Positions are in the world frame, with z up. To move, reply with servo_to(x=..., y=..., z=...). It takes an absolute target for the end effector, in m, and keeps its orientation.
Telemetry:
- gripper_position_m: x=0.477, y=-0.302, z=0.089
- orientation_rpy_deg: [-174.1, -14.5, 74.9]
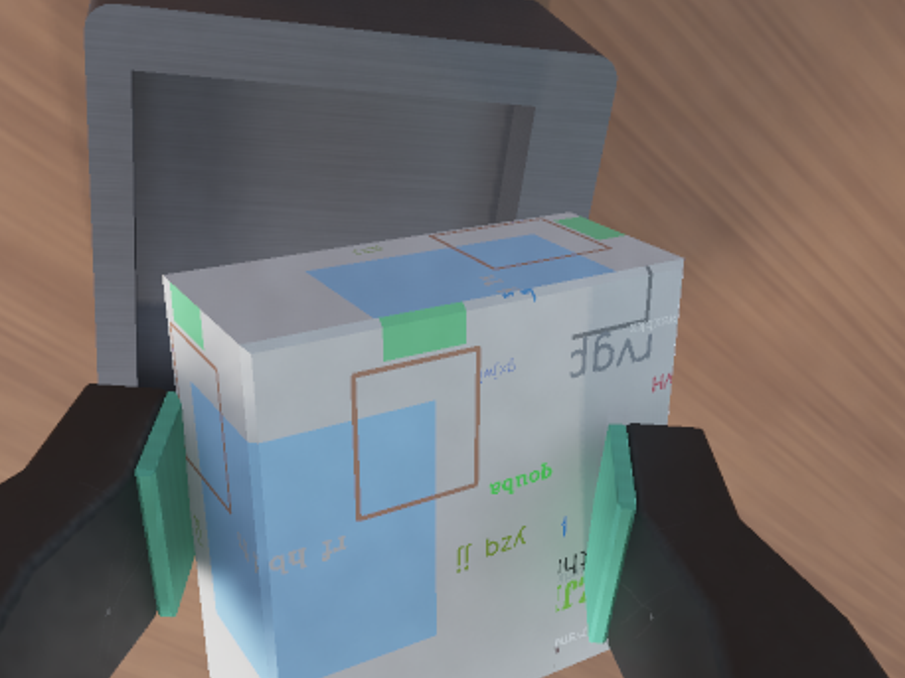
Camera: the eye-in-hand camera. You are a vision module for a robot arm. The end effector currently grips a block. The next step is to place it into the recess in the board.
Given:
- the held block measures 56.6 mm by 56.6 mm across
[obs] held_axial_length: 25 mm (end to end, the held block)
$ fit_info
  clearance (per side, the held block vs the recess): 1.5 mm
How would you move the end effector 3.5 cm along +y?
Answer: servo_to(x=0.477, y=-0.267, z=0.089)
